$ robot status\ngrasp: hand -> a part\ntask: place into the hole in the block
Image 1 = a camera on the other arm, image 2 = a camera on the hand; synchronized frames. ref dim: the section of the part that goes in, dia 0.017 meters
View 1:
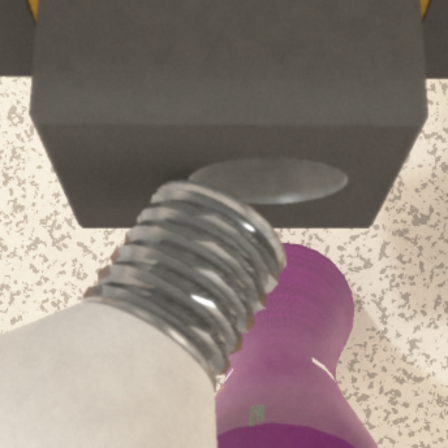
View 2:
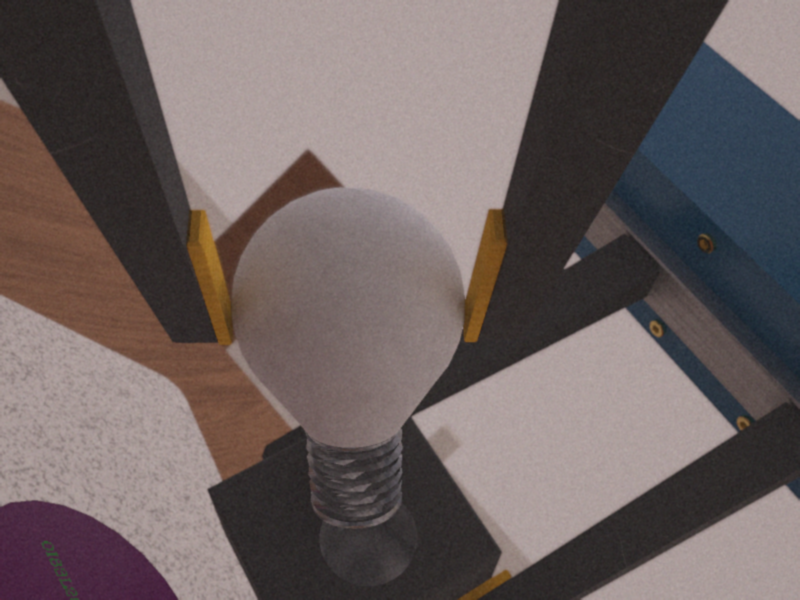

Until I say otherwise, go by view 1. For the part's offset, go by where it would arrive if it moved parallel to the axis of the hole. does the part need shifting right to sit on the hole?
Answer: yes
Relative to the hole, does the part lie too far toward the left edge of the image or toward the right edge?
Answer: It lies too far toward the left edge.
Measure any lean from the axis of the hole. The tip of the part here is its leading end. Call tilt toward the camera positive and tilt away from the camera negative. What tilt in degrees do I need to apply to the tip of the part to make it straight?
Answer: +17°
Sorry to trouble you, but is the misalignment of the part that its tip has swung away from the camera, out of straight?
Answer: Yes
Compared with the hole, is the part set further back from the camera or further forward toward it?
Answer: Further forward
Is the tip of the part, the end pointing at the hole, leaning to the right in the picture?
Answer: Yes
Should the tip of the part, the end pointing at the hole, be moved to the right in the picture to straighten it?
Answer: No
